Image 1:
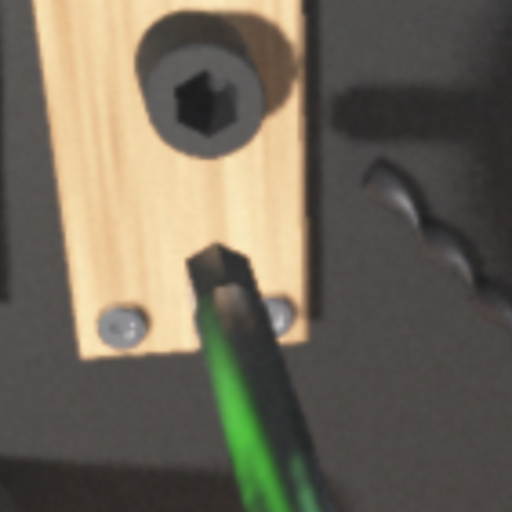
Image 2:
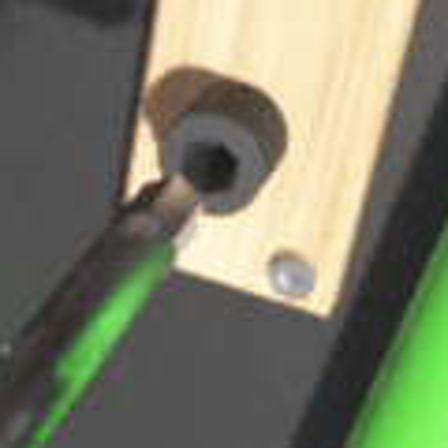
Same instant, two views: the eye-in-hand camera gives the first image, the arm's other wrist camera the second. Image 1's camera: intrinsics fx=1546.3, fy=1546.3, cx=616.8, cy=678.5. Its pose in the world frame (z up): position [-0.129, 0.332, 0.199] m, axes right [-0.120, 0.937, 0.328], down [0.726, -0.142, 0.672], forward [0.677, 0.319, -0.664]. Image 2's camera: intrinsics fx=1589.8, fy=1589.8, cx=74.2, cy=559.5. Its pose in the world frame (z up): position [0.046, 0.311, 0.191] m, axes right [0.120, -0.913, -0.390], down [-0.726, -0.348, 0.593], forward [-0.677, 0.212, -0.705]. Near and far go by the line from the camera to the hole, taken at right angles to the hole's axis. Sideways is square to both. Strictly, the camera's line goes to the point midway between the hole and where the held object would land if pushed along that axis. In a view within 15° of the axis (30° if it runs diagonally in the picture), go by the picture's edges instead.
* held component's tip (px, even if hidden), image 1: (217, 272)
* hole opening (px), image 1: (207, 104)
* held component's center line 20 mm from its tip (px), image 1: (247, 371)
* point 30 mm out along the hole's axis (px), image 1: (250, 226)
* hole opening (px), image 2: (208, 166)
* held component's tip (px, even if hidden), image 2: (172, 205)
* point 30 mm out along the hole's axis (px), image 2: (118, 281)
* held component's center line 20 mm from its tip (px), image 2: (103, 293)
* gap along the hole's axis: 24.8 mm
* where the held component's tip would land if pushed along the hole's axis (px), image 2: (244, 115)
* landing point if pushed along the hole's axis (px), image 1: (184, 169)
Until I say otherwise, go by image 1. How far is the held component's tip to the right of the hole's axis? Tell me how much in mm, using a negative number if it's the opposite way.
-4.9
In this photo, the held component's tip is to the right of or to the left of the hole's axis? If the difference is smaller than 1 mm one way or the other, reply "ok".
left
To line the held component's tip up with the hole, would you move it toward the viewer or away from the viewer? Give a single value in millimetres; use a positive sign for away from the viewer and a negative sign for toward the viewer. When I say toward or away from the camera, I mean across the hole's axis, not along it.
-6.9
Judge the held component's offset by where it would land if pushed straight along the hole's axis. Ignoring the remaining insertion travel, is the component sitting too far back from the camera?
Yes.
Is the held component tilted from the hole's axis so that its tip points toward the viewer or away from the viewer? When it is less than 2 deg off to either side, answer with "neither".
neither
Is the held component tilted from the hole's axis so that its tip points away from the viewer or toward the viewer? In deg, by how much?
0 deg
